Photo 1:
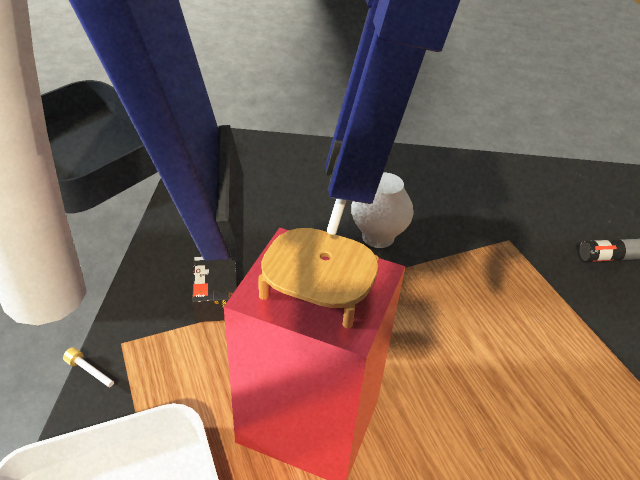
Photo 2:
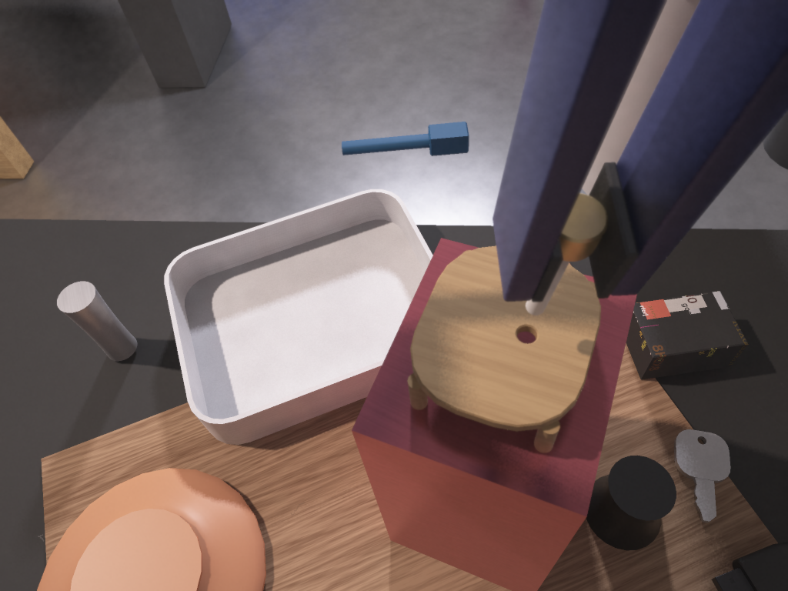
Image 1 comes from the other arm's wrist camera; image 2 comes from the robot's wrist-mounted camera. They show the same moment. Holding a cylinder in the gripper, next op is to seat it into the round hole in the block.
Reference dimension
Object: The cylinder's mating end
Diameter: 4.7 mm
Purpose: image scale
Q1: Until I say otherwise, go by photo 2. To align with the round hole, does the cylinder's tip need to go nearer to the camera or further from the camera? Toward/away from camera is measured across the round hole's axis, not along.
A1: Further
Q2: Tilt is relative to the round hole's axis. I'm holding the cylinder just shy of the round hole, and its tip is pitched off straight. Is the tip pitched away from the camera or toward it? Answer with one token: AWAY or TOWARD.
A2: AWAY
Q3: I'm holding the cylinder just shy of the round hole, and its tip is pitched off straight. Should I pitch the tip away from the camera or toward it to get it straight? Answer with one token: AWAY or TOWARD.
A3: TOWARD
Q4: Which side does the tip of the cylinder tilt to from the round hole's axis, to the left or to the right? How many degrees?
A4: 6° left
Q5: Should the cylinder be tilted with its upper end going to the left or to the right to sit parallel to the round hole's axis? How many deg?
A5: 6° left
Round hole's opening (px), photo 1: [325, 255]
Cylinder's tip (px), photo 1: [331, 231]
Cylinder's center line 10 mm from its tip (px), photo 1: [336, 215]
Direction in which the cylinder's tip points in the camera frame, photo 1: [-0.23, 0.76, 0.61]
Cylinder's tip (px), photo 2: [535, 306]
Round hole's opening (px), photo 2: [527, 334]
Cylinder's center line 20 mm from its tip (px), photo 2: [552, 269]
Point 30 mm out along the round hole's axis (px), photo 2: [540, 267]
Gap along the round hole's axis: 16.4 mm
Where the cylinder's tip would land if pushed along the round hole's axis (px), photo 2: [528, 340]
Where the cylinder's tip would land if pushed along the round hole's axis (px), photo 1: [329, 255]
